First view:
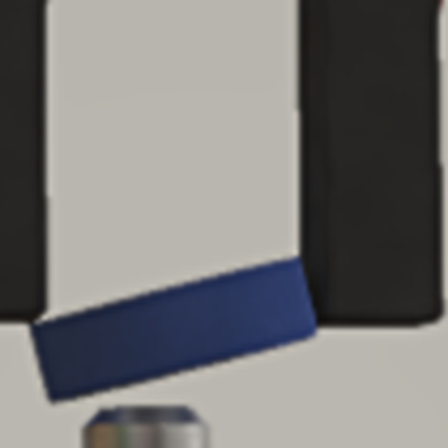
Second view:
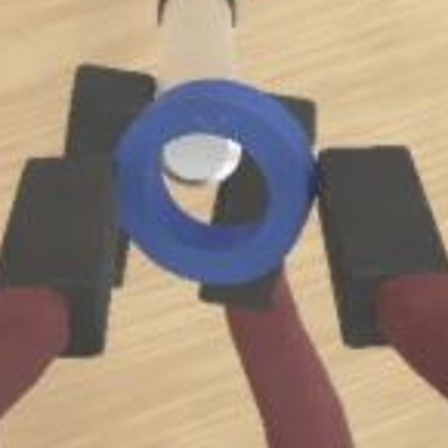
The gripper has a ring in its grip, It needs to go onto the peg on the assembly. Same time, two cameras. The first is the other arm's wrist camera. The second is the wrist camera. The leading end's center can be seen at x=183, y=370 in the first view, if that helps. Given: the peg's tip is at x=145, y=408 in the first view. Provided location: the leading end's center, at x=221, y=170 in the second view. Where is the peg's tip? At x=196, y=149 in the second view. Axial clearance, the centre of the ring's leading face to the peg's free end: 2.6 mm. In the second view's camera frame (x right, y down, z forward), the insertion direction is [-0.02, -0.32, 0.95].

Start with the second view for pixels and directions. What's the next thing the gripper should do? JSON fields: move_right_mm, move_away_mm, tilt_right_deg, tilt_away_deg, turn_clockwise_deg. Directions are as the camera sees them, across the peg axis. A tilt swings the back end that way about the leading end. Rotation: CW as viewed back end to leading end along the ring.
{"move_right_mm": -2.5, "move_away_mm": -1.4, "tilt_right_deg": 15, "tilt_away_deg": -3, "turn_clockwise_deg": 0}
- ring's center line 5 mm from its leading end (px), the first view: x=166, y=302
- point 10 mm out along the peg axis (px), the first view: x=144, y=269
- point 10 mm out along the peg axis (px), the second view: x=195, y=184
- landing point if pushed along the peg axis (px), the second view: x=221, y=161
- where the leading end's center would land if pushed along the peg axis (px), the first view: x=184, y=406
